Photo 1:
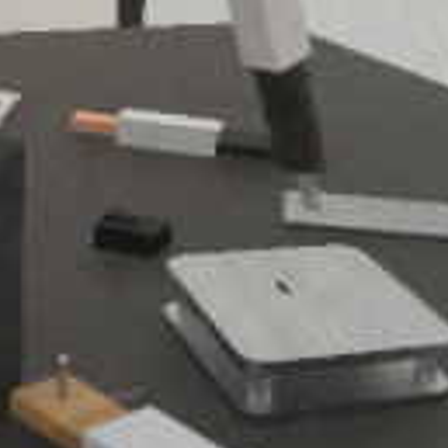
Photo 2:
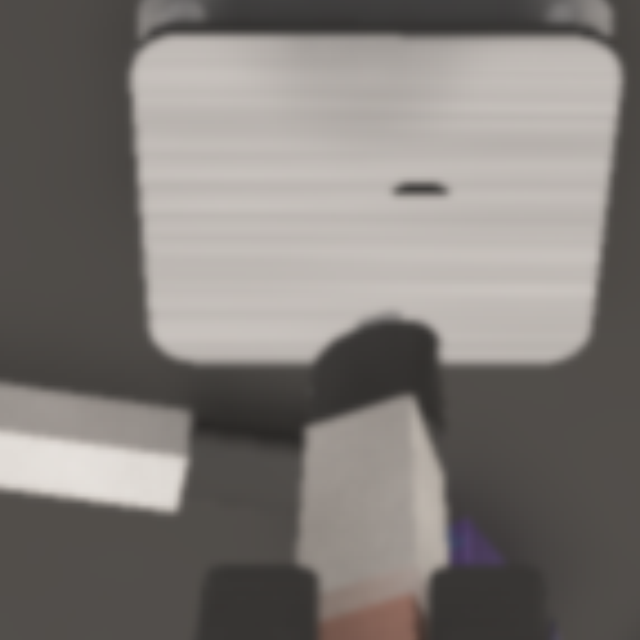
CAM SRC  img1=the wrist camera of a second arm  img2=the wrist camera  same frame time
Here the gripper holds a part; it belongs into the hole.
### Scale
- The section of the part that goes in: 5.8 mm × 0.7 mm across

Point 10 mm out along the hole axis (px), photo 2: (423, 243)
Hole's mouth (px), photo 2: (420, 188)
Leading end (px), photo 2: (375, 317)
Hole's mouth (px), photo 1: (283, 288)
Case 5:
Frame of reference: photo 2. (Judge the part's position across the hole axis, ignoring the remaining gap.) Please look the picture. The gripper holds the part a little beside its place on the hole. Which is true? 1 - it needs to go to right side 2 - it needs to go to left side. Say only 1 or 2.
1
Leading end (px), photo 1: (312, 210)
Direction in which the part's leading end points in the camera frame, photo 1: [0.22, 0.83, 0.51]
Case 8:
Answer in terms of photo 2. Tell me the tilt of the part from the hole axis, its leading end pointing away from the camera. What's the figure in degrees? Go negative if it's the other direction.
19
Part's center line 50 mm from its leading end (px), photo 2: (374, 526)
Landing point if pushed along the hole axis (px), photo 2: (372, 204)
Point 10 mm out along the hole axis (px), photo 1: (287, 245)
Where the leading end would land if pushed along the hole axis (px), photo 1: (302, 297)
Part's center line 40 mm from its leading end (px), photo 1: (271, 32)
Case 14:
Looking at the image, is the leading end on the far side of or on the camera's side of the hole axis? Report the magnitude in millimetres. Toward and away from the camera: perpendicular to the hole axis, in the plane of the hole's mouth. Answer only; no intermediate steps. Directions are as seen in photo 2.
Far side, 2 mm
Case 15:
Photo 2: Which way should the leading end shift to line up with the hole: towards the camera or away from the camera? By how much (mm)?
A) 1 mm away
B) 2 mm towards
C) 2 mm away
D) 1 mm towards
B
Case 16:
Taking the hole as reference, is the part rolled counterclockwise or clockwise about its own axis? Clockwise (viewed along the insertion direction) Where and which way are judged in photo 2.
Counterclockwise
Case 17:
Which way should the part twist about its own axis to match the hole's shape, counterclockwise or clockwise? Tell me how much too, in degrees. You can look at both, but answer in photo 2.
Clockwise, 21 deg
